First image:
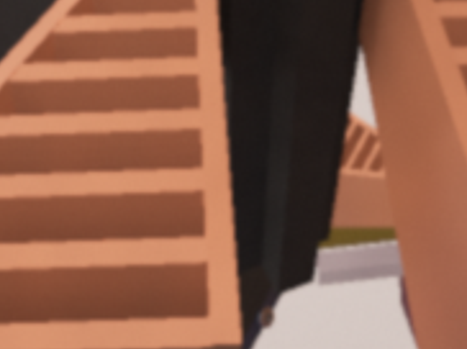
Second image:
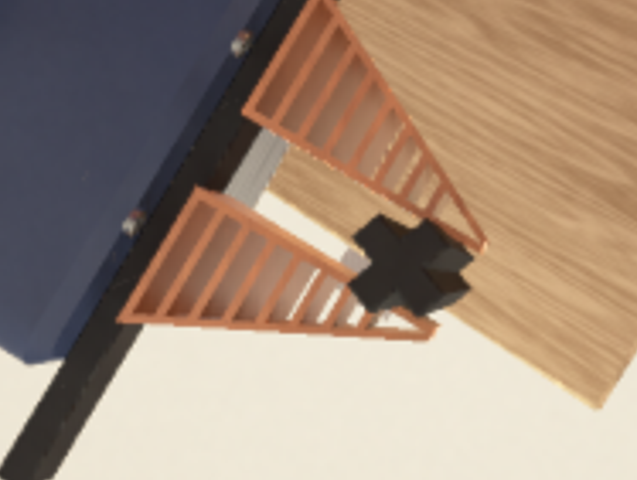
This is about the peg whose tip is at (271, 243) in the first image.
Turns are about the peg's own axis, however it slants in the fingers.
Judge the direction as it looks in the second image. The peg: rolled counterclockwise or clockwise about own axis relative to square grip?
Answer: Clockwise
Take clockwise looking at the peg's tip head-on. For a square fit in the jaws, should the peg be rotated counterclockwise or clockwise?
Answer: Counterclockwise
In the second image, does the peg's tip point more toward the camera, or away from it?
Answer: Toward
